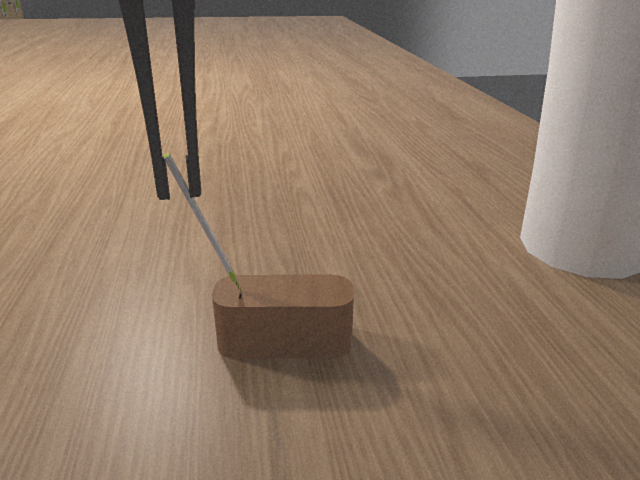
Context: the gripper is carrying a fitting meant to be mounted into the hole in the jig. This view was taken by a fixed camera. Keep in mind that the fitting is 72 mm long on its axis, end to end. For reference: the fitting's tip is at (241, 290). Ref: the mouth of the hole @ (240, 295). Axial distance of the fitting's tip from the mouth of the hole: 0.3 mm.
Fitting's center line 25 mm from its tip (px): (217, 247)
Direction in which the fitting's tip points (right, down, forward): [0.37, 0.82, 0.44]
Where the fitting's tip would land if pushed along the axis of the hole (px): (241, 291)
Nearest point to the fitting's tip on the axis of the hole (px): (240, 295)
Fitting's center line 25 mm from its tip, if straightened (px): (237, 244)
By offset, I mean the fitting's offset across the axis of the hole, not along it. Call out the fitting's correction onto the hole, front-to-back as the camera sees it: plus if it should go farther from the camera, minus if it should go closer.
-3.6 mm
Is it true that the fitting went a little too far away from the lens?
Yes
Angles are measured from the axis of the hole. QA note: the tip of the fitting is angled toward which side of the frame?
Right
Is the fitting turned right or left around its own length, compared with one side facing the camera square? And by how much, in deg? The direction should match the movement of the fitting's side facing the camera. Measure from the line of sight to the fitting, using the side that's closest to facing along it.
Can't tell exactly from this view: probably between 38.0° left and 9.0° right. I'd look again from closer, or from another side.
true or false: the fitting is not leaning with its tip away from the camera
true
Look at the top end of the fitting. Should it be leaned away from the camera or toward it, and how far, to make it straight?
Toward the camera, 4.8 degrees
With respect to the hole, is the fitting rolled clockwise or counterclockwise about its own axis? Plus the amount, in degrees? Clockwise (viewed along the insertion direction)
Hard to tell from this view: somewhere between 27.0° clockwise and 20.0° counterclockwise. I'd look again from closer, or from another side.
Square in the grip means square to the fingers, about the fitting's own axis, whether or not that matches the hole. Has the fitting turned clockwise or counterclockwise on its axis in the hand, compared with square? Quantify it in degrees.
Hard to tell from this view: somewhere between 35.0° clockwise and 12.0° counterclockwise. A closer look or another angle would help.
